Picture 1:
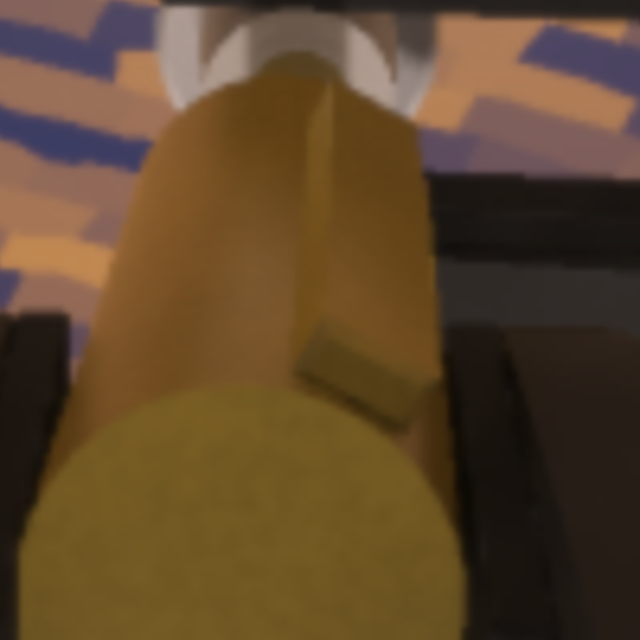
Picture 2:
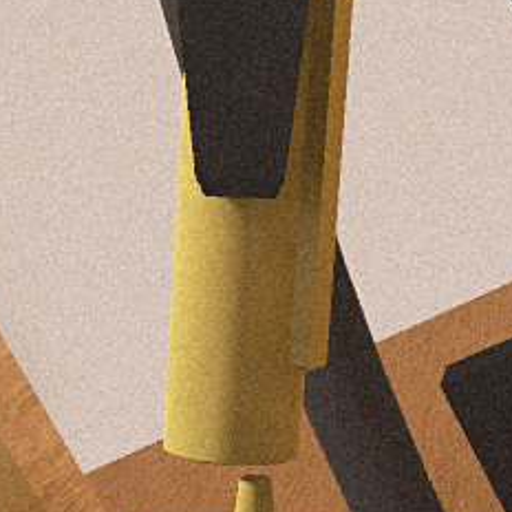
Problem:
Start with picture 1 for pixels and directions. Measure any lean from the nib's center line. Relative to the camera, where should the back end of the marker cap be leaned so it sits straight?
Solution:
Away from the camera
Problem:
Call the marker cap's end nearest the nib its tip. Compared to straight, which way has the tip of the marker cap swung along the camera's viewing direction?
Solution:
Away from the camera
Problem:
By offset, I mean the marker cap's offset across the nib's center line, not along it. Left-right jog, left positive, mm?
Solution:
-0.9 mm
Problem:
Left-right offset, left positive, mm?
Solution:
0.9 mm
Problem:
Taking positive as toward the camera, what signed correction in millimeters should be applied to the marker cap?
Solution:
+2.9 mm
